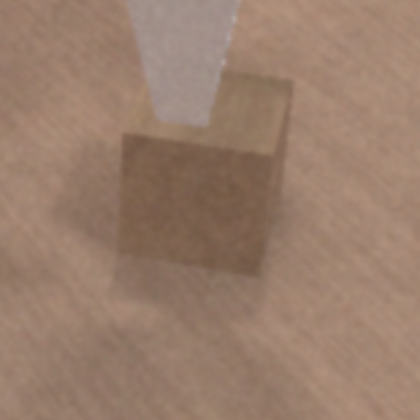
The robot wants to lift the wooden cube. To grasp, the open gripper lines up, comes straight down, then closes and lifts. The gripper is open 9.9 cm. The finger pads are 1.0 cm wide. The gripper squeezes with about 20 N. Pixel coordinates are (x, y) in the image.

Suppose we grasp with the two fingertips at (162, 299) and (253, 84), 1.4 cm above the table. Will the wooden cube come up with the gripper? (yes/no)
yes
